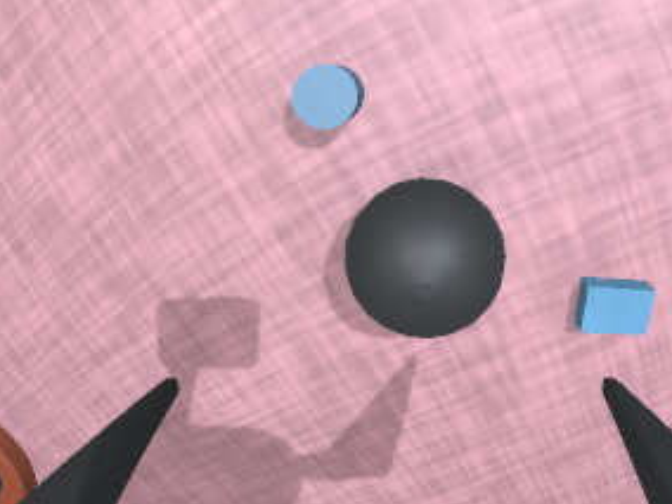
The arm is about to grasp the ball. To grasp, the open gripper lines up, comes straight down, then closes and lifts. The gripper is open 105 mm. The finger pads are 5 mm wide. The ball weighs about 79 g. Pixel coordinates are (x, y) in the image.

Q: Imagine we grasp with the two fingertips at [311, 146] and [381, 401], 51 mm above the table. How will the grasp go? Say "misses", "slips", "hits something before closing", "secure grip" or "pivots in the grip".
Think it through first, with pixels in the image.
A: Way in: clear.
Between the pads: nothing. They close 2 mm to the side of it.
Answer: misses
